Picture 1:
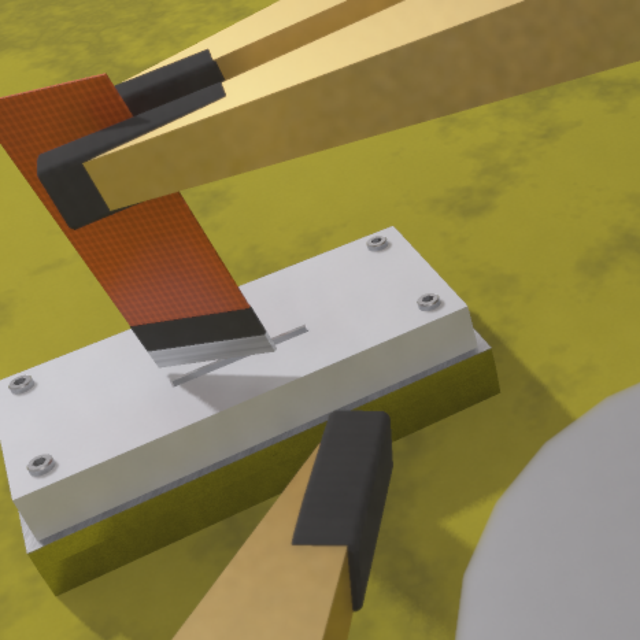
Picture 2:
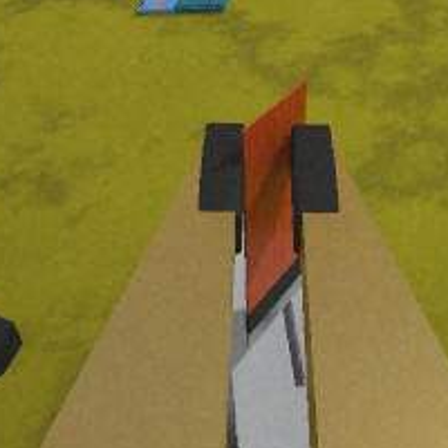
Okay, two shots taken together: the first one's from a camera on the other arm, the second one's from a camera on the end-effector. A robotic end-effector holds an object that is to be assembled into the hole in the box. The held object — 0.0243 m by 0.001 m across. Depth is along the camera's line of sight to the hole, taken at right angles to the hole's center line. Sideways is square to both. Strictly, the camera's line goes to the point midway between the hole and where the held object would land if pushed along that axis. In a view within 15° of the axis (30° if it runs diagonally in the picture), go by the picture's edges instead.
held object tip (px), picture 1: x=217, y=358
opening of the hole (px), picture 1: x=240, y=355
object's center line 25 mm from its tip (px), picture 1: x=144, y=248
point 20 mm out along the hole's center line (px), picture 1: x=203, y=263
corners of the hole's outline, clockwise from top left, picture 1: x=171, y=380, x=304, y=325, x=308, y=330, x=173, y=386
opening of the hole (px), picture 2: x=291, y=335
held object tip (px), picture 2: x=276, y=313
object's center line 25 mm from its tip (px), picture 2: x=276, y=226
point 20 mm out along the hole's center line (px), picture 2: x=292, y=278
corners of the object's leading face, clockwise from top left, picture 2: x=300, y=282, x=303, y=283, x=250, y=348, x=246, y=347
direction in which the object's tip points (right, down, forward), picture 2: [0.00, 0.90, 0.44]
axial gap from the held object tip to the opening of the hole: 3.1 mm
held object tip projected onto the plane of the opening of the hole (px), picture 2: x=276, y=322
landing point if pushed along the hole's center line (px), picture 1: x=222, y=371

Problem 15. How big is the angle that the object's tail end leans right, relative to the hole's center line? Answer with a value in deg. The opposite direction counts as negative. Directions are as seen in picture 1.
-9

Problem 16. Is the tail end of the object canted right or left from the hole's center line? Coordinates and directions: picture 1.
left

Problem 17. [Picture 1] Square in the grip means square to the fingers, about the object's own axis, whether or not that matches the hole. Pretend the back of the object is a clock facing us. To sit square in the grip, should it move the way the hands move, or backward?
It should move backward, 32°.

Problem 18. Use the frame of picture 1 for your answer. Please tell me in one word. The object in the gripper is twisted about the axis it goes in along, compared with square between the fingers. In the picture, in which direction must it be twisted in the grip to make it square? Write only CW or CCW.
CCW

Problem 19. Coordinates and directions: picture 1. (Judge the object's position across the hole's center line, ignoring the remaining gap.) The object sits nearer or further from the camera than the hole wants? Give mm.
Nearer, 3.2 mm.

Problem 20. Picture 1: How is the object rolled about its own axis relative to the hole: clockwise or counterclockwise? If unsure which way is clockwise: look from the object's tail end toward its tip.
clockwise

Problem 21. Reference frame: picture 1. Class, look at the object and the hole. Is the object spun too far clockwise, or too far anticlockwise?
clockwise

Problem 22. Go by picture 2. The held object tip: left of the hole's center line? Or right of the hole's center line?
left

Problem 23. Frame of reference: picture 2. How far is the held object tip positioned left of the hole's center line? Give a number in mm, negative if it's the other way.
3.6

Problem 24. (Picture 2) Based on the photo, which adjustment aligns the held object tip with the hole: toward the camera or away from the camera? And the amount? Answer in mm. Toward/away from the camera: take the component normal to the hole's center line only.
toward, 3.7 mm
